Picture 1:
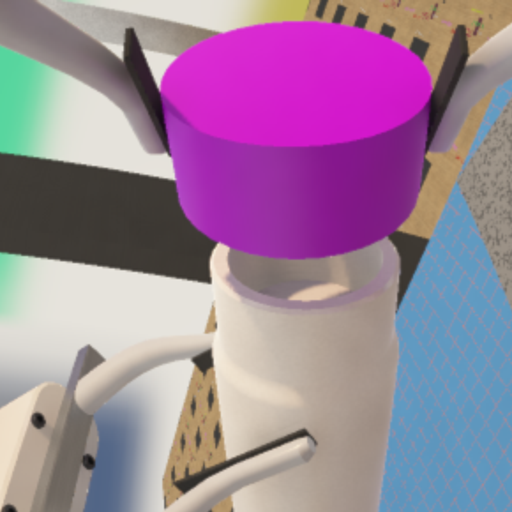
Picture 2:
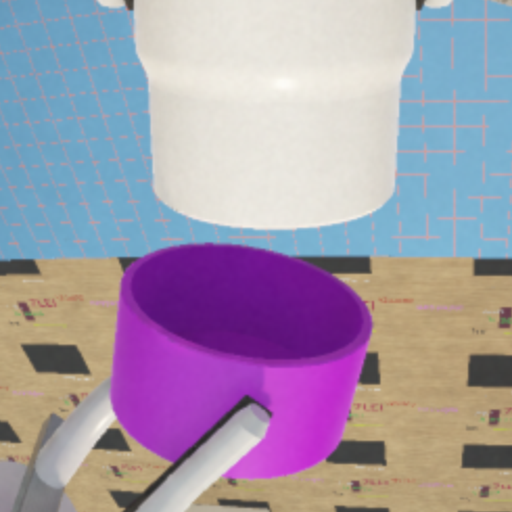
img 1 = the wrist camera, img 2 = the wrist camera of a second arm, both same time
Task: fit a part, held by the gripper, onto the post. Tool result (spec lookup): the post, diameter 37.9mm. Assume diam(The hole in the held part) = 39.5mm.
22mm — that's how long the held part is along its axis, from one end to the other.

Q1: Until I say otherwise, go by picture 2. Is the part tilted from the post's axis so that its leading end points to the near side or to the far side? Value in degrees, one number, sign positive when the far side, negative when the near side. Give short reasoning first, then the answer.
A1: Leading end at (248,296)
20 mm back along its center line: (229,394)
If it were straight, that would be at (249,395)
The difference has a component of 0.1 px to the near side
At about 3.1 px/mm, that's 0.1 / 3.1 = 0.0 mm
Its rear end leans asin(0.0 / 20) = 0° that way
Answer: 0
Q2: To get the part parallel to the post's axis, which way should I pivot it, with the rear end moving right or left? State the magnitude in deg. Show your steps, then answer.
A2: Leading end at (248,296)
20 mm back along its center line: (229,394)
If it were straight, that would be at (249,395)
The difference has a component of 20.0 px left
At about 5.56 px/mm, that's 20.0 / 5.56 = 3.6 mm
Its rear end leans asin(3.6 / 20) = 10° that way, so its leading end points right
Answer: 10° right
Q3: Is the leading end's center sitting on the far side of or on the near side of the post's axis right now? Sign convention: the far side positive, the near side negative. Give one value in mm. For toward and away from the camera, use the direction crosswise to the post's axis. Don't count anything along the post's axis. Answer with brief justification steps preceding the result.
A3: Picture 2: leading end at (248,296), post at (274,186)
Picture 1: leading end at (298,178), post at (305,254)
Let g be the gap along the axis, d the offset away from picture 2's camera, and s the offset to the right in picture 2
s ≈ -4.3 mm
In picture 2 it looks 18.4 mm out along the axis: 0.95 g - 0.33 d - 0.01 s = 18.4
In picture 1 it looks -1.0 mm across the axis (right is positive): 1.0 d = -1.0
Solving: g = 19.0 mm, d = -1.0 mm
Answer: -1.0
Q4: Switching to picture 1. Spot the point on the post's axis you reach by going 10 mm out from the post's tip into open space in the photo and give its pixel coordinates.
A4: (304,210)
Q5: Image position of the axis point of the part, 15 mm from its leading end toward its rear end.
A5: (296,107)
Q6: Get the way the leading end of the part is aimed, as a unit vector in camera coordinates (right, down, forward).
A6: [0.05, 0.53, 0.84]
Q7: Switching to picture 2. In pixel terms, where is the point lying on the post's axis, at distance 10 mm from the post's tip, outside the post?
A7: (273,243)
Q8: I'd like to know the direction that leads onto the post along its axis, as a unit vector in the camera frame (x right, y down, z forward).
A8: [0.00, -0.86, -0.50]
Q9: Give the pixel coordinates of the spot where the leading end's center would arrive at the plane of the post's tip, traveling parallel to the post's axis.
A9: (247,188)
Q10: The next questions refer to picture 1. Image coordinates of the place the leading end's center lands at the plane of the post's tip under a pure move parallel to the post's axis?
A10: (299,266)
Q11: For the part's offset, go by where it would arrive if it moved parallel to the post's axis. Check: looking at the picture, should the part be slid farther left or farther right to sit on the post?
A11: Farther right
